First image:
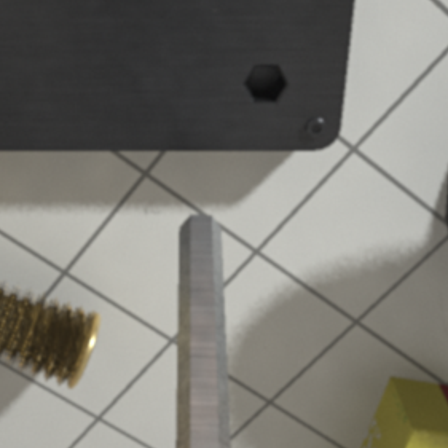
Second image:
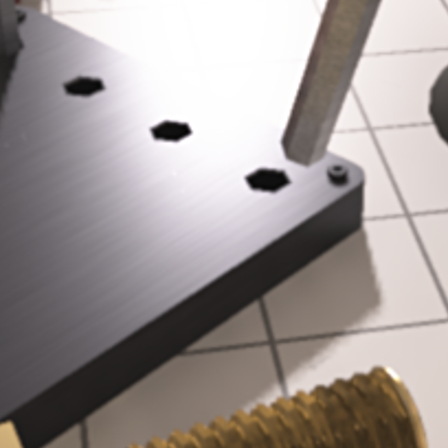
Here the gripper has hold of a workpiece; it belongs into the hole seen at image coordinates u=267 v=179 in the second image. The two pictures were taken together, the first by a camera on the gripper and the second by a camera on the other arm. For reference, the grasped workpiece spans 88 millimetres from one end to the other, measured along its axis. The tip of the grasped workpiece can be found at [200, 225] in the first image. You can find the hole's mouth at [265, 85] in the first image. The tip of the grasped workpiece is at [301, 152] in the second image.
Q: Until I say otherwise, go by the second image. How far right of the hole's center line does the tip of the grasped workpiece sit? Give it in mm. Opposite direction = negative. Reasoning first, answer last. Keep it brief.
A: Tip at [301, 152], hole at [267, 179]
Gap along the axis ≈ 22.2 mm
Pushed straight in, it lands at [300, 253]
Its miss has a component of 32.6 px right
Scale that way ≈ 5.27 px/mm
Offset = 32.6 / 5.27 = 6.2 mm
So: 6.2

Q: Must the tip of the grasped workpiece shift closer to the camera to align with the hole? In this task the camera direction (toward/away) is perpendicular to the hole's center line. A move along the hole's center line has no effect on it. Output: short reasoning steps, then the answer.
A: The second image: tip at [301, 152], hole at [267, 179]
The first image: tip at [200, 225], hole at [265, 85]
Let g be the gap along the axis, d the offset away from the second image's camera, and s the offset to the right in the second image
s ≈ 6.2 mm
In the second image it looks 4.8 mm out along the axis: 0.83 g + 0.56 d - 0.01 s = 4.8
In the first image it looks -20.8 mm across the axis (right is positive): 0.95 d + 0.33 s = -20.8
Solving: g = 22.1 mm, d = -24.0 mm
So: No

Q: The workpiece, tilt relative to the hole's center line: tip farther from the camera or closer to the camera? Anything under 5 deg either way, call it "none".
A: Farther

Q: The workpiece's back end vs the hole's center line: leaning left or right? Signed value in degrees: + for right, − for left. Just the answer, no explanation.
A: 13
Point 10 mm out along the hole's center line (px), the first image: [271, 100]
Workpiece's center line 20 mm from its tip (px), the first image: [201, 309]
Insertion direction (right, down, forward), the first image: [0.01, -0.46, 0.89]
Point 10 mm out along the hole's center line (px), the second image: [267, 137]
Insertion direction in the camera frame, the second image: [-0.05, 0.80, 0.60]
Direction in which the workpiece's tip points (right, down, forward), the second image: [-0.29, 0.62, 0.73]
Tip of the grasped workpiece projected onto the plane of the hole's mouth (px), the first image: [197, 179]
